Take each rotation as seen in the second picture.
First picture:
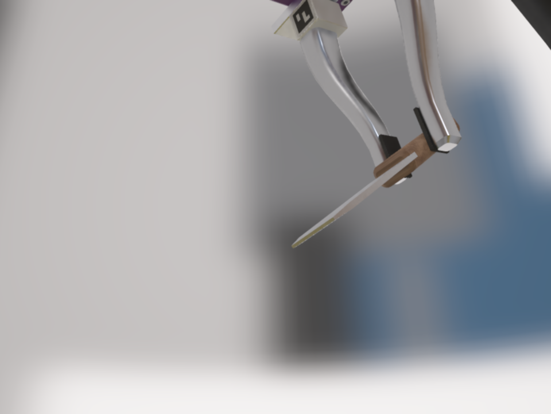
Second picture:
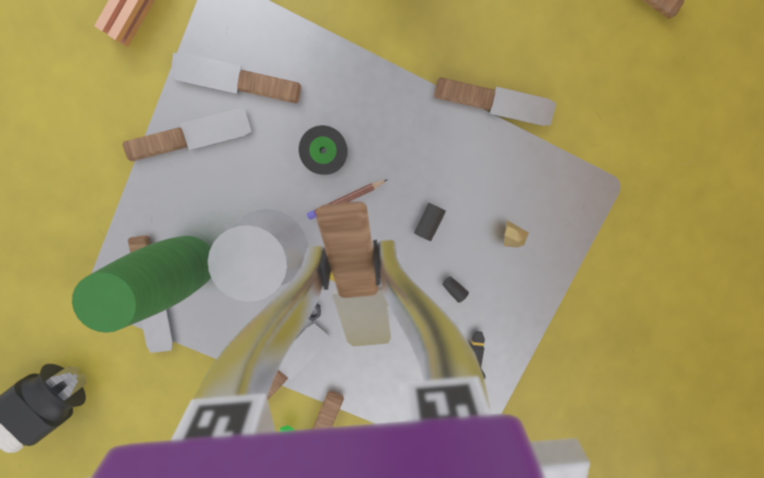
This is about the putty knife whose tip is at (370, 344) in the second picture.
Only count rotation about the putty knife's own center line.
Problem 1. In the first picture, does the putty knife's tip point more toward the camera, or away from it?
toward
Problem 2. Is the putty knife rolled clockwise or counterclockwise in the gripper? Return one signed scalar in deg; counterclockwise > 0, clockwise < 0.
0
